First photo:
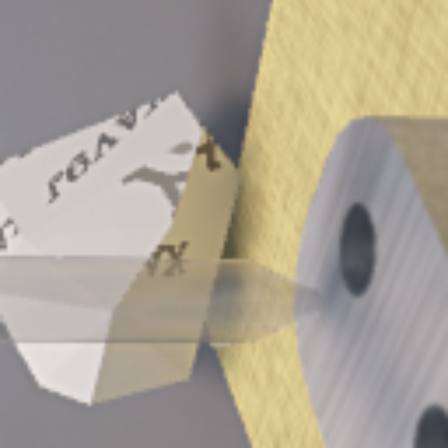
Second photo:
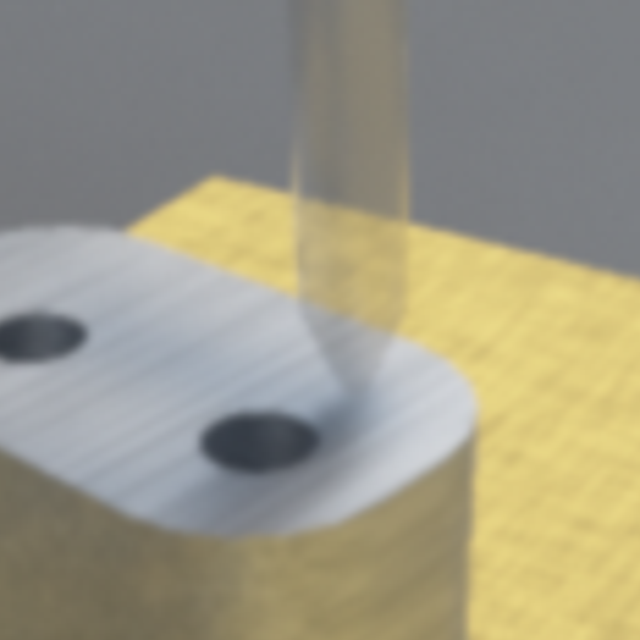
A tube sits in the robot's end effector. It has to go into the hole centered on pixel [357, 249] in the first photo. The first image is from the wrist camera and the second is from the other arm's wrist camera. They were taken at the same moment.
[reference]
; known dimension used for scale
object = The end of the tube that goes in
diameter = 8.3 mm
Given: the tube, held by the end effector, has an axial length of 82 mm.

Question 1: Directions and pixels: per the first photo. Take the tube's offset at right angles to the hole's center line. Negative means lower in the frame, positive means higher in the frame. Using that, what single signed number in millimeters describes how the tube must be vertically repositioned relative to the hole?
+5 mm
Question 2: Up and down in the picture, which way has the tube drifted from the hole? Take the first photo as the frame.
Down
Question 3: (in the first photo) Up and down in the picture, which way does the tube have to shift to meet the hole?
Up
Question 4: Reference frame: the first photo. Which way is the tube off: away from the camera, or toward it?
away
